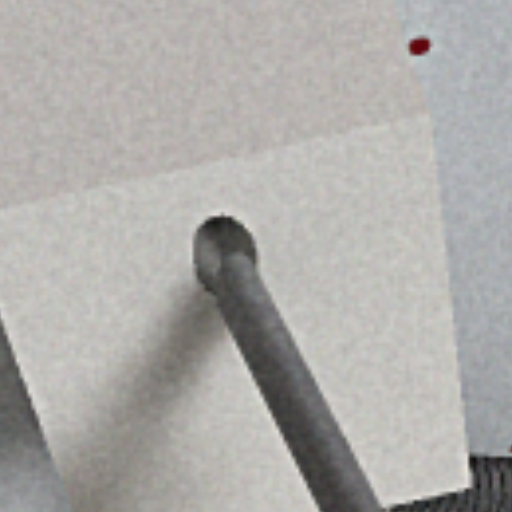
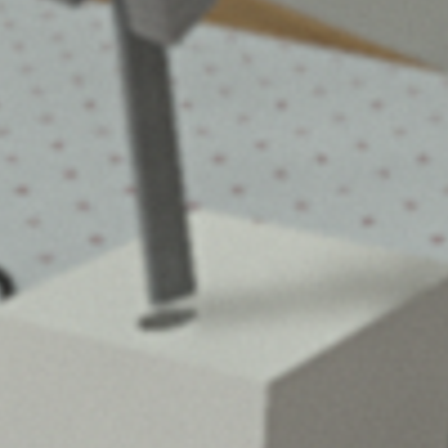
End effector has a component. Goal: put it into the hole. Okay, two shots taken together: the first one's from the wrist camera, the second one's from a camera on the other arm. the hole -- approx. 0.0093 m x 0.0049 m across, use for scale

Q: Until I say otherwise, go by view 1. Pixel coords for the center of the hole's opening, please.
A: (224, 257)

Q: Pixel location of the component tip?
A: (237, 289)

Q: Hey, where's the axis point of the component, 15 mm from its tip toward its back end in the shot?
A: (307, 426)

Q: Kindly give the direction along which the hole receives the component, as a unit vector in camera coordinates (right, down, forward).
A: [-0.19, -0.72, 0.67]

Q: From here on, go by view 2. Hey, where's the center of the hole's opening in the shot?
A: (166, 318)

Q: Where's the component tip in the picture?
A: (173, 297)

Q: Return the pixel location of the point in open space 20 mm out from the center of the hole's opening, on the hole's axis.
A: (175, 144)

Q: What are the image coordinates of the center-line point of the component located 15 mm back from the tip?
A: (156, 165)

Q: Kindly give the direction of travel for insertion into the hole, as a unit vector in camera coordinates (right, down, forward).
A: [-0.02, 0.96, 0.29]

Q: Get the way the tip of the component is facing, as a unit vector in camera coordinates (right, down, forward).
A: [0.13, 0.97, 0.18]

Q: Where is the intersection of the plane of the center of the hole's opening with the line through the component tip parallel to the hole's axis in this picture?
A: (172, 313)

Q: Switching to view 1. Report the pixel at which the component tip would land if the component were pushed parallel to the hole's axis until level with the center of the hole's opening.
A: (233, 272)

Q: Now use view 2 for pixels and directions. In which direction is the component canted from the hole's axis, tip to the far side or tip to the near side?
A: near side

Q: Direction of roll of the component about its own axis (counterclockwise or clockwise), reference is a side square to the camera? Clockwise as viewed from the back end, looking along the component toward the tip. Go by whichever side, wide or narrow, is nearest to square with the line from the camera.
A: clockwise

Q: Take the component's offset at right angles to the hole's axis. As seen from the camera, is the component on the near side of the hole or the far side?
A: far

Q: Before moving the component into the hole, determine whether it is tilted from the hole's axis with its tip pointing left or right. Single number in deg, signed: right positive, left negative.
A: 9
